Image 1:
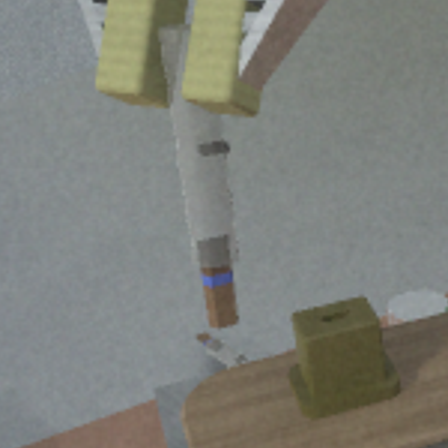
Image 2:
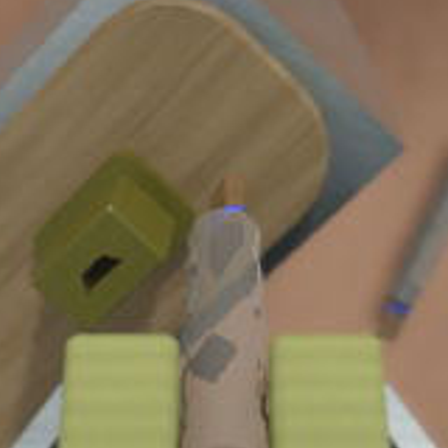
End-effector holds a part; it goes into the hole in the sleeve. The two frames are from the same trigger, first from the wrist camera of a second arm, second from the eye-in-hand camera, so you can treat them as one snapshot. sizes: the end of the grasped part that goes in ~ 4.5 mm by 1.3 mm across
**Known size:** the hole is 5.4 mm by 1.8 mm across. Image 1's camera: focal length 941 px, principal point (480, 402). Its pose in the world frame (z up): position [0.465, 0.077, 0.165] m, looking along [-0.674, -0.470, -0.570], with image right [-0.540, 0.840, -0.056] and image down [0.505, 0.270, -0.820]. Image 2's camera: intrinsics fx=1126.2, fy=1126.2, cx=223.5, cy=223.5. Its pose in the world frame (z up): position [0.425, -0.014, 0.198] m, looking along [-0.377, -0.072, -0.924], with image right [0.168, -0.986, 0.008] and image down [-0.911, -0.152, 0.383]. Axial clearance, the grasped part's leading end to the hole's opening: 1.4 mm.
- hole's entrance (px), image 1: (334, 316)
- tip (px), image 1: (226, 325)
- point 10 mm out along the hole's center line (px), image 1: (326, 256)
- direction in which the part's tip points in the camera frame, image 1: [0.00, 0.88, 0.48]
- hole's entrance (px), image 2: (98, 272)
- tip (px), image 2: (223, 187)
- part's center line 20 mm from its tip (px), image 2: (223, 304)
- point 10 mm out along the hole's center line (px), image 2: (81, 314)
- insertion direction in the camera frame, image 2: [0.04, -0.34, 0.94]
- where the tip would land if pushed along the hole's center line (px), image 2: (224, 182)
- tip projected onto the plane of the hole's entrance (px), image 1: (227, 333)

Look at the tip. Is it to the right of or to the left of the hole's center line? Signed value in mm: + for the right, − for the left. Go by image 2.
9.5

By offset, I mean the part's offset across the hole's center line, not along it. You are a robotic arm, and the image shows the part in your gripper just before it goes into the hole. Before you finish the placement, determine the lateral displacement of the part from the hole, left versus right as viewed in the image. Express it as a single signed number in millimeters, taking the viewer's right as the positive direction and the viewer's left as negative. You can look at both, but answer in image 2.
+9.5 mm

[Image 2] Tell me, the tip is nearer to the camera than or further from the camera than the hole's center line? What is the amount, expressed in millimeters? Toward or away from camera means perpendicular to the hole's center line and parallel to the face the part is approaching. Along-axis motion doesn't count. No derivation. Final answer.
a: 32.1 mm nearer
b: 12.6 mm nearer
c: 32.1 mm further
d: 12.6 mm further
b

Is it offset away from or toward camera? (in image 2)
Toward

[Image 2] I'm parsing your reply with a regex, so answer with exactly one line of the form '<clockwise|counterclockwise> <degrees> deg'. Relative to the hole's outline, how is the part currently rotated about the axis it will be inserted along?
counterclockwise 13.3 deg

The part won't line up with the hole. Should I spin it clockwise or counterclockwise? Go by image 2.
Spin it 13.3° clockwise.

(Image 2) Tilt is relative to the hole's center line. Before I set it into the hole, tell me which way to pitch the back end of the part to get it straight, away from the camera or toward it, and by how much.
Toward the camera by 8.9°

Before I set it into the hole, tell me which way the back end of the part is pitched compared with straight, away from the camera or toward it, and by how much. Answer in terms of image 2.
Away from the camera by 8.9°

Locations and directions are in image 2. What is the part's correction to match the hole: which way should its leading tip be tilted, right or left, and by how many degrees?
Right, 5.1 degrees
